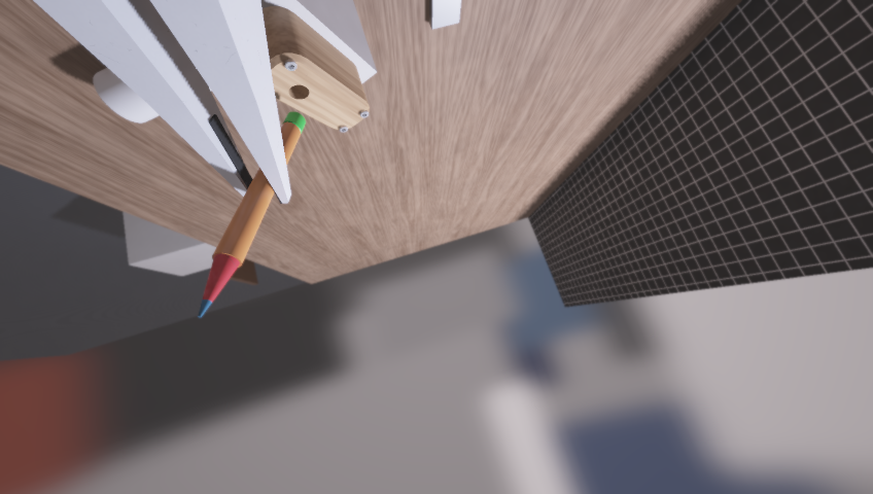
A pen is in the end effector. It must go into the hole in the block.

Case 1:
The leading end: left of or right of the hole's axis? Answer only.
Left
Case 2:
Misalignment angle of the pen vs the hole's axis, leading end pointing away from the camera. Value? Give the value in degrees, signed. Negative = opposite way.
22
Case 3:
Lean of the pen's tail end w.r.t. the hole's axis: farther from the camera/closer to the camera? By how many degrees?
22° closer
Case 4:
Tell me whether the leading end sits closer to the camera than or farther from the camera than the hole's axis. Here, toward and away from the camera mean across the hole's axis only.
Farther
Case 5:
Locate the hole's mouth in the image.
(299, 92)
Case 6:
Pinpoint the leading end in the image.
(296, 118)
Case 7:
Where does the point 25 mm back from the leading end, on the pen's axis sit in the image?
(281, 150)
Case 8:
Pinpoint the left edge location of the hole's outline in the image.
(288, 93)
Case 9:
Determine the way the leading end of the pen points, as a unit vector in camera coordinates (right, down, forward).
[-0.01, -0.79, 0.62]
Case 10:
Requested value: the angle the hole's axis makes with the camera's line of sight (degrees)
48
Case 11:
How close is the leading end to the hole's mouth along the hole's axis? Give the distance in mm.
9 mm
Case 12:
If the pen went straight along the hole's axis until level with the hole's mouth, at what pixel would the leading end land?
(292, 101)
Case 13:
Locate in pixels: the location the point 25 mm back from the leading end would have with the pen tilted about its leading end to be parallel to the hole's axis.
(308, 165)
